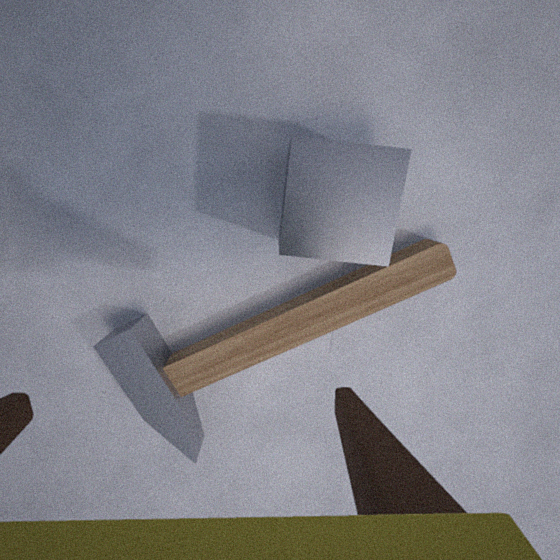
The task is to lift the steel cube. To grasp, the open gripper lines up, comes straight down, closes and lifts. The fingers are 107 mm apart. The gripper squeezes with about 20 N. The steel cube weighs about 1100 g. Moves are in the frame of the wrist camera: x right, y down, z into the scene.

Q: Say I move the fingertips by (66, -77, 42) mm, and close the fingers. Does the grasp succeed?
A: Yes

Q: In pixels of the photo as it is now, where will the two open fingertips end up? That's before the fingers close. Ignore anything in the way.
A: (235, 211) and (455, 208)

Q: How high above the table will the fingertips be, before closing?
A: 41 mm

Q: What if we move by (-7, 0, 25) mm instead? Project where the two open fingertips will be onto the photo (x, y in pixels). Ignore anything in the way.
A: (61, 382) and (309, 378)

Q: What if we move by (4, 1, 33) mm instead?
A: (96, 379) and (331, 375)
